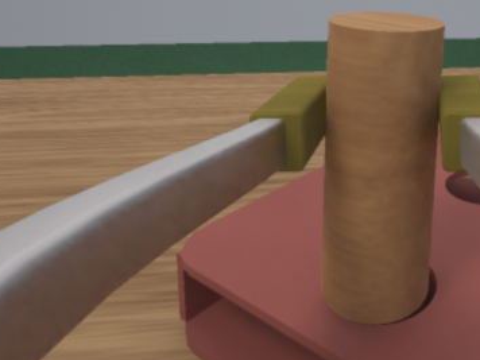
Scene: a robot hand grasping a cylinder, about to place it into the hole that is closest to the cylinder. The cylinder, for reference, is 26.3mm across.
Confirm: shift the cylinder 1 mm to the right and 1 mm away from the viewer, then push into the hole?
No. Swing the cylinder's upper end 3° to the left and 3° away from the viewer, pivoting on its lower end. Then make that move, and slide it straight in.

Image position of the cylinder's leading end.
(375, 281)

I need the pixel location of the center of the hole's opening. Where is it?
(381, 282)

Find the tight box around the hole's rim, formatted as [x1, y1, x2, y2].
[324, 248, 436, 325]

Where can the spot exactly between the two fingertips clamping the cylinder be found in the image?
(387, 98)

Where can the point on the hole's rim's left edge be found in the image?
(324, 285)

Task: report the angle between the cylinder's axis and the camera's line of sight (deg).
52°

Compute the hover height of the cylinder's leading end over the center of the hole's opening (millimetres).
1 mm

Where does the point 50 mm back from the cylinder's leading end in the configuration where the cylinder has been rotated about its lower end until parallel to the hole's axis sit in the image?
(373, 83)
